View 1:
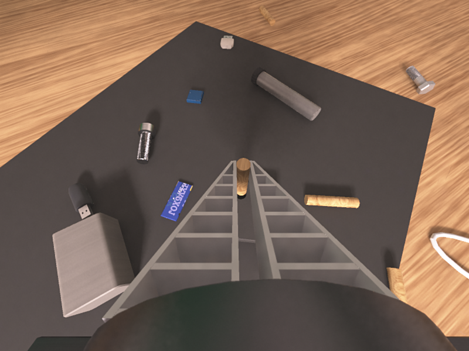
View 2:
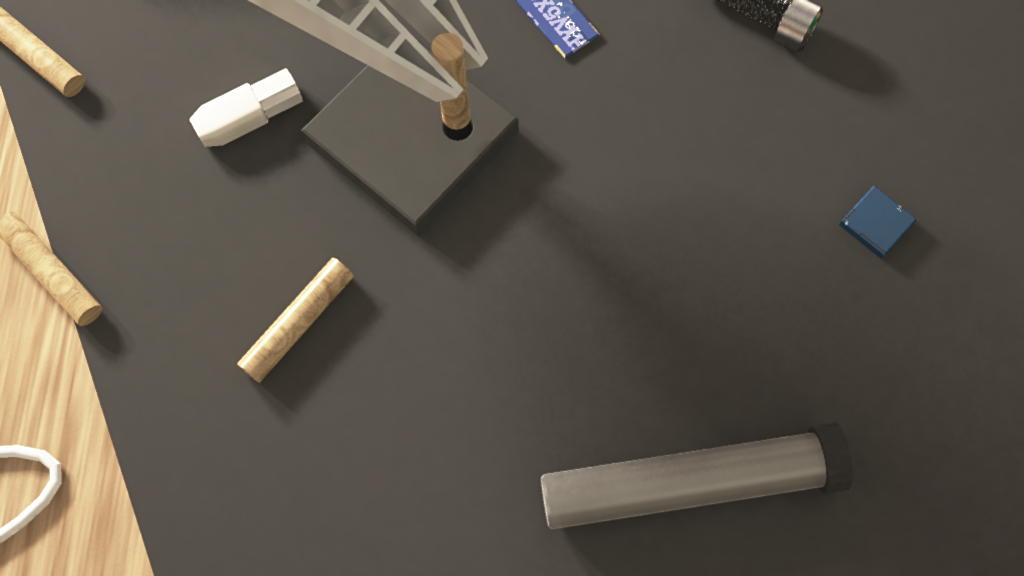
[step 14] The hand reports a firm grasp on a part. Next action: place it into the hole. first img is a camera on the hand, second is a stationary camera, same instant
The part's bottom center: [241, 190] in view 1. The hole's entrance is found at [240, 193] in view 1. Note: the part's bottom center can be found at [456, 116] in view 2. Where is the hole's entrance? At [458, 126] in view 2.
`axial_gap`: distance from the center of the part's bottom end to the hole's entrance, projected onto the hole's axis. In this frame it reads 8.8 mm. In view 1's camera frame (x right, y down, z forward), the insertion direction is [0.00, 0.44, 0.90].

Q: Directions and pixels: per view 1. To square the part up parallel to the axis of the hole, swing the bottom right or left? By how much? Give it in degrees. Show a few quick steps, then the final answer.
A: Bottom at [241, 190]
30 mm back along its center line: [242, 176]
If it were straight, that would be at [242, 176]
The difference has a component of 0.0 px left
At about 1.27 px/mm, that's 0.0 / 1.27 = 0.0 mm
Its rear end leans asin(0.0 / 30) = 0° that way
Answer: 0 degrees
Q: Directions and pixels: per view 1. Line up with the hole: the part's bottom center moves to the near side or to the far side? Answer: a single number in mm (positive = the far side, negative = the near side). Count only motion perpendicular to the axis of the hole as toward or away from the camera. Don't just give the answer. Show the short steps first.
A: View 1: bottom at [241, 190], hole at [240, 193]
View 2: bottom at [456, 116], hole at [458, 126]
Let g be the gap along the axis, d the offset away from view 1's camera, and s the offset to the right in view 1
s ≈ 0.2 mm
In view 1 it looks 3.2 mm out along the axis: 0.35 g + 0.94 d = 3.2
In view 2 it looks 3.7 mm out along the axis: 0.44 g - 0.67 d - 0.6 s = 3.7
Solving: g = 8.8 mm, d = 0.1 mm
Answer: -0.1
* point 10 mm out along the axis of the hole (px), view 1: [241, 189]
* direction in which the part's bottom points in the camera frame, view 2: [0.01, 0.32, 0.95]
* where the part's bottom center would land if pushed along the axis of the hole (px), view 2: [457, 127]
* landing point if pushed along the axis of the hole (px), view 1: [241, 193]
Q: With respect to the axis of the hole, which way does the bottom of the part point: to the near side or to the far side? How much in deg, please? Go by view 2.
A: 0 degrees
